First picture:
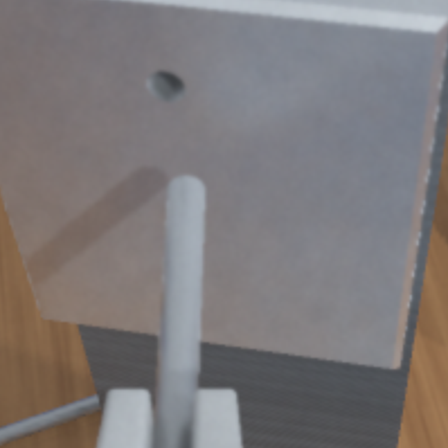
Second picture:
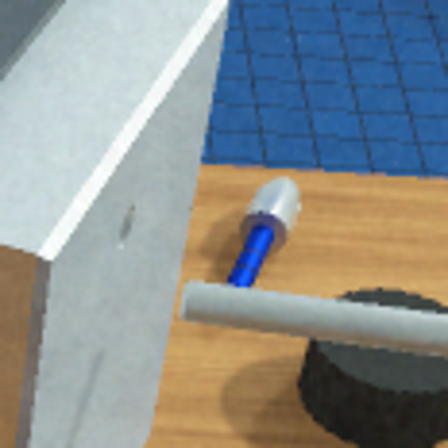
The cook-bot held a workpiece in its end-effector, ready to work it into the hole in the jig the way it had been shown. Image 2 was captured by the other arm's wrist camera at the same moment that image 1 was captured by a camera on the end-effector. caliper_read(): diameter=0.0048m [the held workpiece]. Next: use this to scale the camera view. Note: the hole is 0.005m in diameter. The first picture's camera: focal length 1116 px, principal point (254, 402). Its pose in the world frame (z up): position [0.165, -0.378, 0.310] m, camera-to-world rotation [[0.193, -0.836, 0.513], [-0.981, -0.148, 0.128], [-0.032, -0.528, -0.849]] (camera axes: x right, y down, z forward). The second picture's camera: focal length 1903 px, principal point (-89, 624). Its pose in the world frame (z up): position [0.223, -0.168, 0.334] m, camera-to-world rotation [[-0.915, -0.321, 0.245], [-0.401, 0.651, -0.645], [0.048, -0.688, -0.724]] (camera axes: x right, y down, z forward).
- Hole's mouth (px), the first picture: (166, 86)
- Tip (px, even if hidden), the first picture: (186, 186)
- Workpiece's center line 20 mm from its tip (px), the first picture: (180, 306)
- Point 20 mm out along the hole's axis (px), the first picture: (126, 205)
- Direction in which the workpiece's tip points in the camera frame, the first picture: [0.00, -0.83, 0.56]
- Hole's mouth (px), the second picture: (126, 226)
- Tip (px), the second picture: (181, 300)
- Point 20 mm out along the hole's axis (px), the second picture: (299, 276)
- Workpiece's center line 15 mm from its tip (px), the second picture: (312, 317)
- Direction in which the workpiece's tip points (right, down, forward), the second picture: [-0.98, -0.16, 0.14]
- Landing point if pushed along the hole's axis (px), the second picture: (124, 283)
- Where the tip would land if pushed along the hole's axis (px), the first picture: (198, 147)

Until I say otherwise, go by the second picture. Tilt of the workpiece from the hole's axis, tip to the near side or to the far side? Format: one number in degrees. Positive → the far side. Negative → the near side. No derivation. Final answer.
-8

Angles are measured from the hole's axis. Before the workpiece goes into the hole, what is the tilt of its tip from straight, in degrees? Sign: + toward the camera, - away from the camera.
+8°

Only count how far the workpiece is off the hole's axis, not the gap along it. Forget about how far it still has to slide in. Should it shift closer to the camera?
Yes

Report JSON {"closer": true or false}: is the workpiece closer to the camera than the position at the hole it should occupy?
{"closer": false}

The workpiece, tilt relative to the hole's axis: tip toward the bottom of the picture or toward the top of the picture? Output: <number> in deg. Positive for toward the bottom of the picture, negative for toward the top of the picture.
8

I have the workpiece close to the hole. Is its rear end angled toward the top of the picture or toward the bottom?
Top
